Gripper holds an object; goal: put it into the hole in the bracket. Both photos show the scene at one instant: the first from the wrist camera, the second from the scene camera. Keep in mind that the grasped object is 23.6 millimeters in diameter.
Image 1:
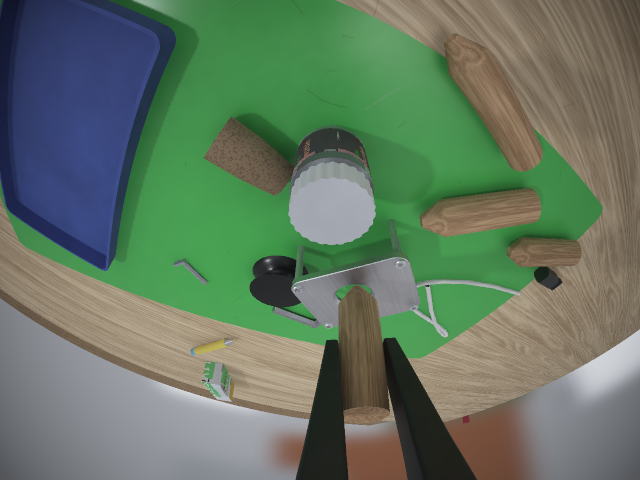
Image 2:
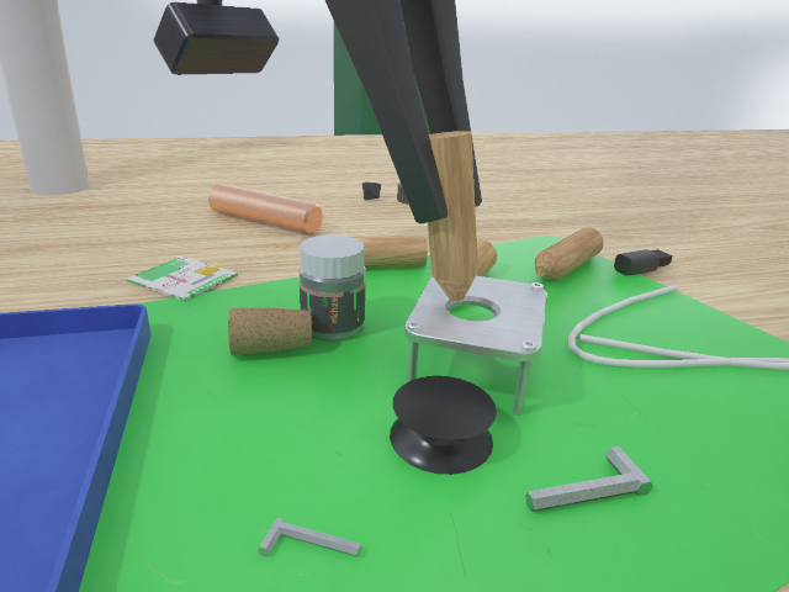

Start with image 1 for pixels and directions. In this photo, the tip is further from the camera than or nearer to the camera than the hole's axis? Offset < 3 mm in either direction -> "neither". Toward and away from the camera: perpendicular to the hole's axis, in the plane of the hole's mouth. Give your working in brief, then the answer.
Image 1: tip at [356, 289], hole at [354, 296]
Image 2: tip at [456, 298], hole at [472, 307]
Let g be the gap along the axis, d the offset away from image 1's camera, and s the offset to the right in image 1
s ≈ 2.2 mm
In image 1 it looks -4.3 mm out along the axis: 0.83 g + 0.55 d = -4.3
In image 2 it looks -8.8 mm across the axis (right is positive): 0.93 d + 0.37 s = -8.8
Solving: g = 1.7 mm, d = -10.3 mm
So: nearer

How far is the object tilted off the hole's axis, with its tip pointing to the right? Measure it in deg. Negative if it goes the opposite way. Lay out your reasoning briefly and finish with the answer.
Tip at [356, 289]
50 mm back along its center line: [361, 358]
If it were straight, that would be at [361, 364]
The difference has a component of 0.0 px to the left
At about 1.91 px/mm, that's 0.0 / 1.91 = 0.0 mm
Its back end leans asin(0.0 / 50) = 0° that way
So: 0

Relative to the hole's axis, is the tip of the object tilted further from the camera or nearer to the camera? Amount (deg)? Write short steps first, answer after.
Tip at [356, 289]
50 mm back along its center line: [361, 358]
If it were straight, that would be at [361, 364]
The difference has a component of 5.4 px nearer to the camera
At about 0.66 px/mm, that's 5.4 / 0.66 = 8.2 mm
Its back end leans asin(8.2 / 50) = 9° that way, so its tip points further from the camera
So: 9 deg further

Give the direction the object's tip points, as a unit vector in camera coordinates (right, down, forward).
[0.04, -0.58, 0.81]

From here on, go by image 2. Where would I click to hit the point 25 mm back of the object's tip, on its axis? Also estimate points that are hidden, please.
[453, 251]

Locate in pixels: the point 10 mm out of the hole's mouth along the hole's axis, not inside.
[474, 290]

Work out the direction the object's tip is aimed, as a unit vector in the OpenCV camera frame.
[0.11, 0.93, 0.35]

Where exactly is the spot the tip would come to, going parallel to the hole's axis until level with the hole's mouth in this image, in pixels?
[456, 301]

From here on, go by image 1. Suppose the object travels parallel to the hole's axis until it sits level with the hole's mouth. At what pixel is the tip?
[356, 287]

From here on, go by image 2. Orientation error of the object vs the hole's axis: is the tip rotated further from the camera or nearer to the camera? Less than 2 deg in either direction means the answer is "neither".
nearer

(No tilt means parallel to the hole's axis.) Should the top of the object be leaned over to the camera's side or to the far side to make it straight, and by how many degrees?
To the camera's side, 4 degrees.
